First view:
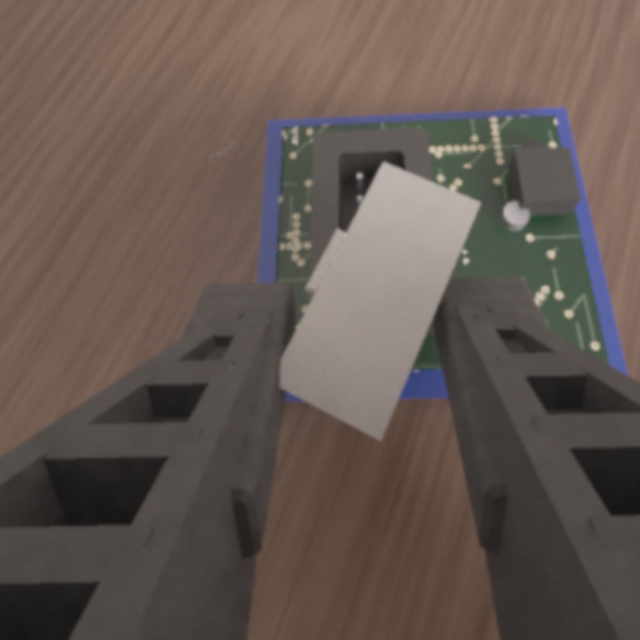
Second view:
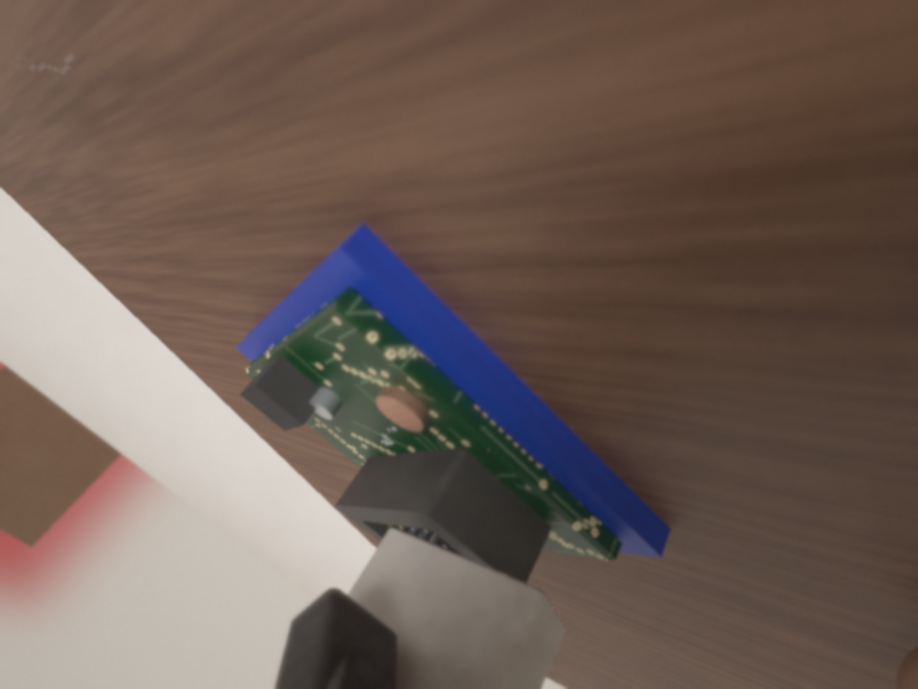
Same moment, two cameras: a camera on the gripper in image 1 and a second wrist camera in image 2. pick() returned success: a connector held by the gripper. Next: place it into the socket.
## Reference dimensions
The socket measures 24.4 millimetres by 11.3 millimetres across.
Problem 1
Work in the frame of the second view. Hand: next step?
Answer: Swing the connector's back end 2° farther from the camera, pivoting on its leading end. Twist it 27° counterclockwise, as seen from its back end. Shift the connector 8.9 mm left and 15.5 mm farther from the camera. Then slide it straight in.
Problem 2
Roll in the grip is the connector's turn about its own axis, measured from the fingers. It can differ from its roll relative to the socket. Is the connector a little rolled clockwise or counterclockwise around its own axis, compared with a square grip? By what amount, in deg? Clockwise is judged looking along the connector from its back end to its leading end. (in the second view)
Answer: Clockwise, 27°
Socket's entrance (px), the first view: [373, 217]
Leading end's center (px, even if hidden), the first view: [377, 327]
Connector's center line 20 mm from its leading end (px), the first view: [381, 294]
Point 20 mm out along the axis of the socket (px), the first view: [370, 155]
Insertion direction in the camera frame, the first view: [0.05, 0.43, 0.90]
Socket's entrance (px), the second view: [417, 545]
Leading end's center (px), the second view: [473, 574]
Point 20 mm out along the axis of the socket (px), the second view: [343, 671]
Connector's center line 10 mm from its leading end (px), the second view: [433, 649]
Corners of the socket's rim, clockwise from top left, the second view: [360, 520], [431, 529], [486, 575], [406, 556]
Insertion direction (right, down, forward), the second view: [0.49, -0.72, 0.49]
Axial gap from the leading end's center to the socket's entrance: 2.6 mm
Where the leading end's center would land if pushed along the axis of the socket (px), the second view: [482, 556]
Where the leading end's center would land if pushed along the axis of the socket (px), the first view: [378, 330]
